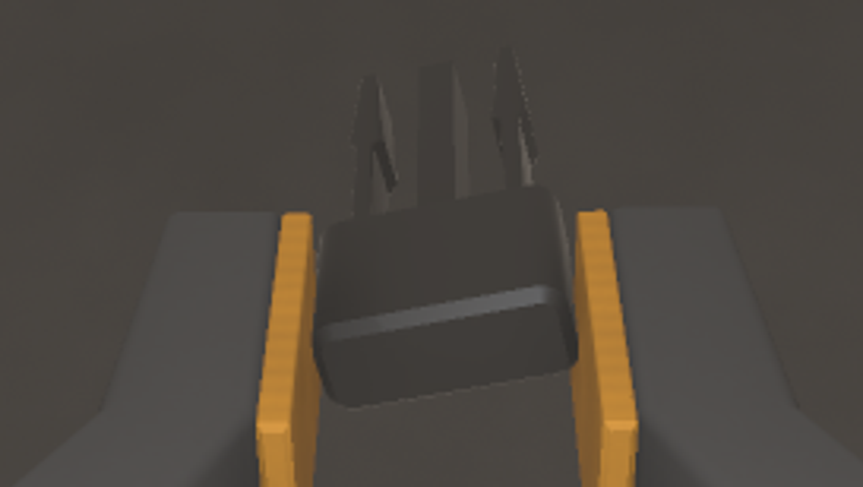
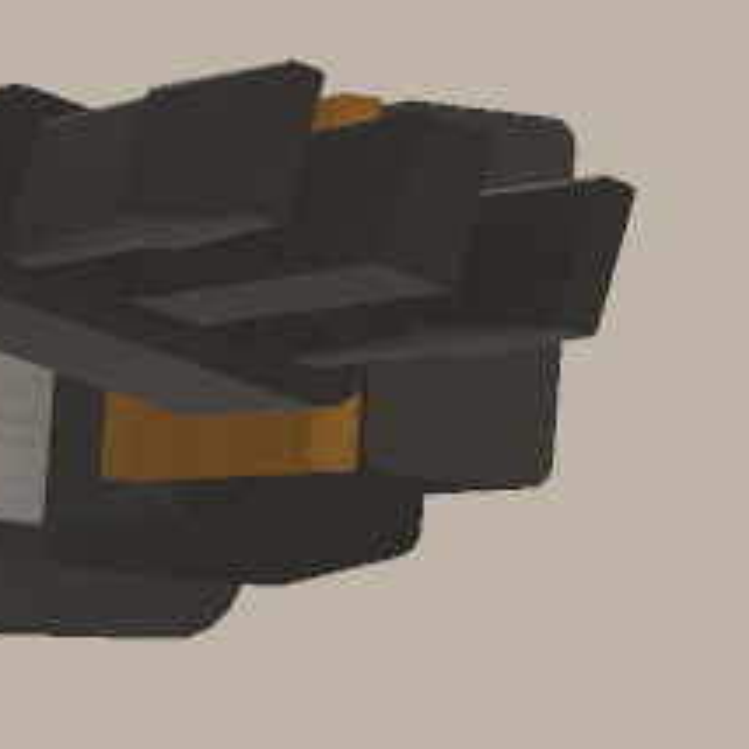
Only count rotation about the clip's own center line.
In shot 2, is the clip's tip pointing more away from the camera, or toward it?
toward
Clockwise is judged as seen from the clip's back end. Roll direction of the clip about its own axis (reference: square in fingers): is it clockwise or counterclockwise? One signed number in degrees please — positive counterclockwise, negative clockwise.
13
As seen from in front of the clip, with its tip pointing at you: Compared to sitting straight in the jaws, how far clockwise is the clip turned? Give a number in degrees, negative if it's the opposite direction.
13
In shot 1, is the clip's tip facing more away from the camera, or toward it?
away
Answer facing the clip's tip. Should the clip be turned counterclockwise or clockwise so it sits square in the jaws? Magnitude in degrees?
counterclockwise, 13 deg
